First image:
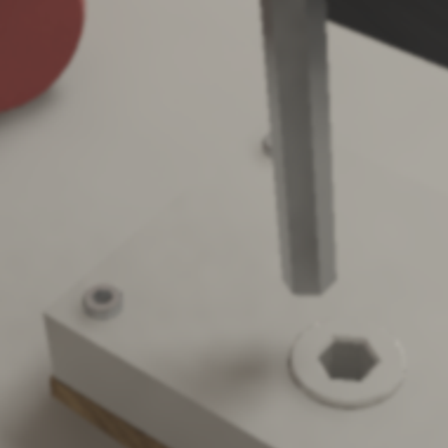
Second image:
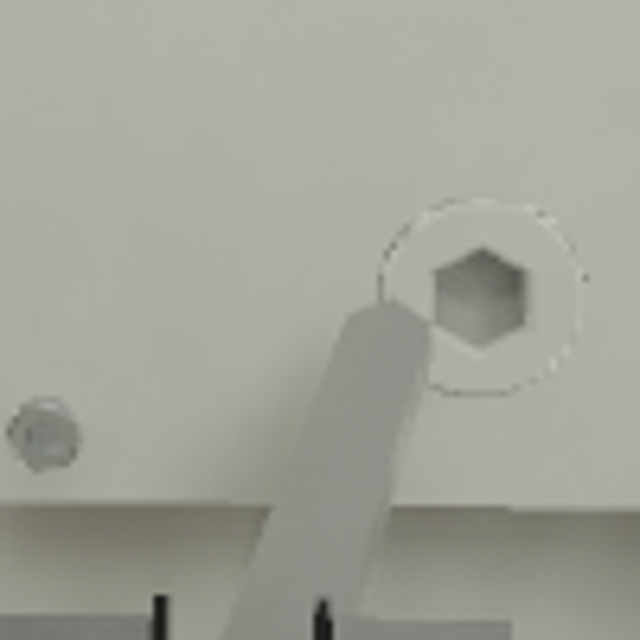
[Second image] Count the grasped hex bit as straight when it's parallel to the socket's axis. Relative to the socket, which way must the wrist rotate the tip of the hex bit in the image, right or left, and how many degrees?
Left, 7 degrees

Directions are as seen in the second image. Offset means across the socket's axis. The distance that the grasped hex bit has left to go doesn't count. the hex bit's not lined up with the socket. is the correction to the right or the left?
to the right

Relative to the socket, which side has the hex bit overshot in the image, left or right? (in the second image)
Left

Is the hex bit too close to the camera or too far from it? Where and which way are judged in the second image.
Too close

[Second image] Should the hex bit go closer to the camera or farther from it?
Farther
